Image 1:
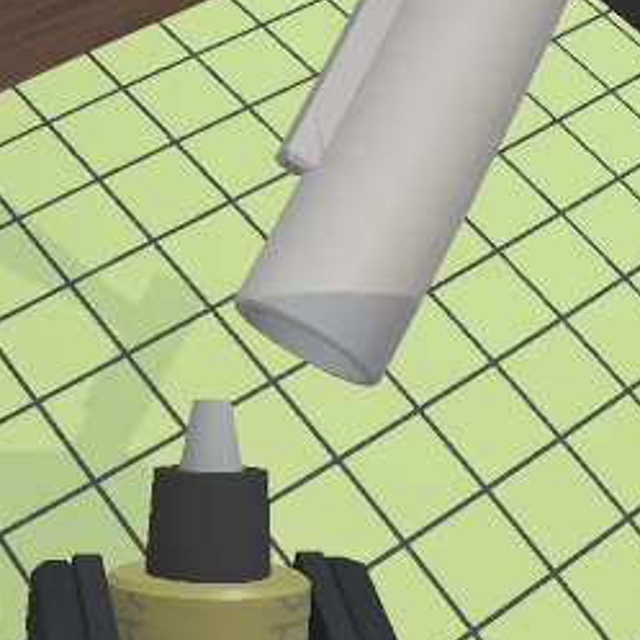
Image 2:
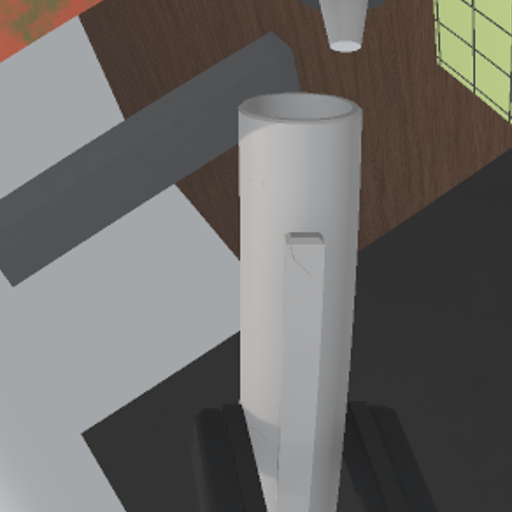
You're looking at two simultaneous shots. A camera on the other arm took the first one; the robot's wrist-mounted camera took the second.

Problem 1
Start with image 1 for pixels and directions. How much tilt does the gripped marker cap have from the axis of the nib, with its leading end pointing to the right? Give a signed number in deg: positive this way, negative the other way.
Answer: -29
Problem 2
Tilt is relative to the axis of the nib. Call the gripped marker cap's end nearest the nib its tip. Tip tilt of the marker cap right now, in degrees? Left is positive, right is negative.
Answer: +29°
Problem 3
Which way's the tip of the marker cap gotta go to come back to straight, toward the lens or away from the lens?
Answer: Away
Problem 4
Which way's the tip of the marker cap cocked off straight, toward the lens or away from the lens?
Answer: Toward
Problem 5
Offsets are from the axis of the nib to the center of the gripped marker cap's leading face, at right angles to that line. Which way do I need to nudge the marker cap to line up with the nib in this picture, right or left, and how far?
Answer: Left, 7.0 mm
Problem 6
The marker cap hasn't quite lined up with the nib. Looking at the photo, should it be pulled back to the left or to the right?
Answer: It should be pulled back to the left.
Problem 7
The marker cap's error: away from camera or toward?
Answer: Toward the camera.
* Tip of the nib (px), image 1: (212,399)
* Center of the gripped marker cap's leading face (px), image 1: (304,345)
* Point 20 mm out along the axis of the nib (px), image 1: (211,137)
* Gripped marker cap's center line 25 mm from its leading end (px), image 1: (448,68)
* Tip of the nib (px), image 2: (345,46)
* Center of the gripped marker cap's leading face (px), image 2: (300,105)
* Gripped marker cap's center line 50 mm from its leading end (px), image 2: (287,506)
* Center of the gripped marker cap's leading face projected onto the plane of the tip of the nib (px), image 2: (299,65)
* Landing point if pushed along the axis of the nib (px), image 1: (303,402)
